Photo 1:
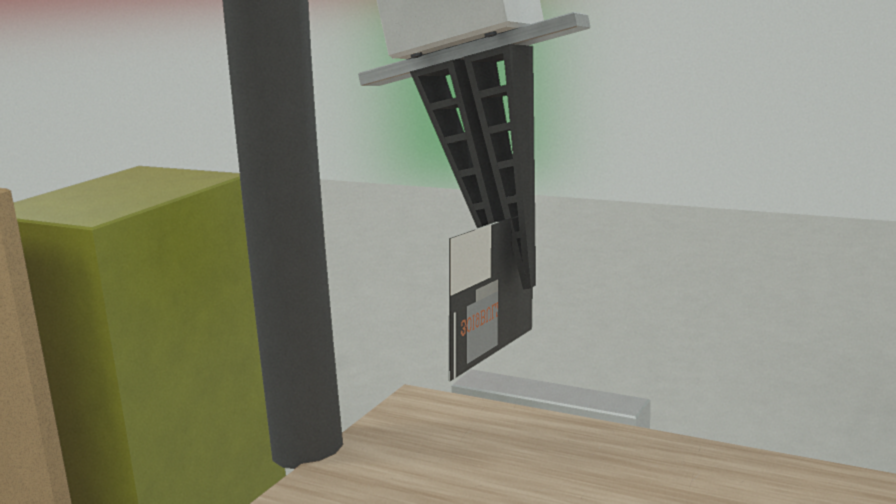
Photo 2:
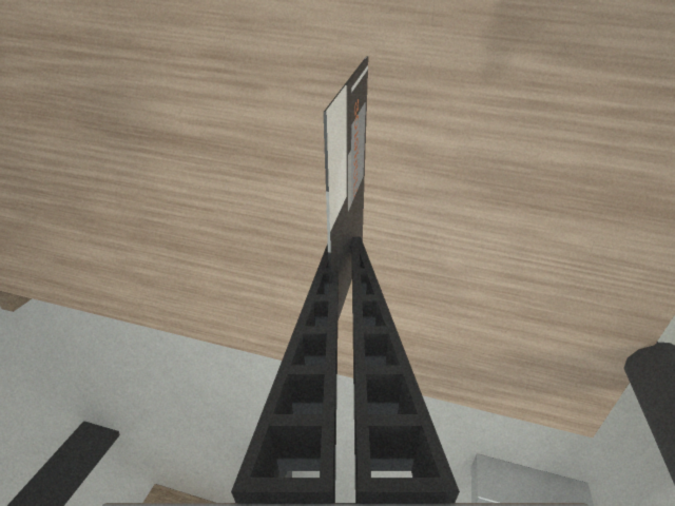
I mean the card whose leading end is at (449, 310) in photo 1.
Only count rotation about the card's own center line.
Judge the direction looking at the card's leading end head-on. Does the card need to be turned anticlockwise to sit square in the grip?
yes
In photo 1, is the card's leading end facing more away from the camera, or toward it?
toward
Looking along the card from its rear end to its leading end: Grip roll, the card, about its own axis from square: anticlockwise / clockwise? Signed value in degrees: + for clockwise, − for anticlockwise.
-14
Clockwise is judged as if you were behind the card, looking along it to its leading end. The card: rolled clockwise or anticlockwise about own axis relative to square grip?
anticlockwise
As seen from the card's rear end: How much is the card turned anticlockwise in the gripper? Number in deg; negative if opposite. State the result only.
14
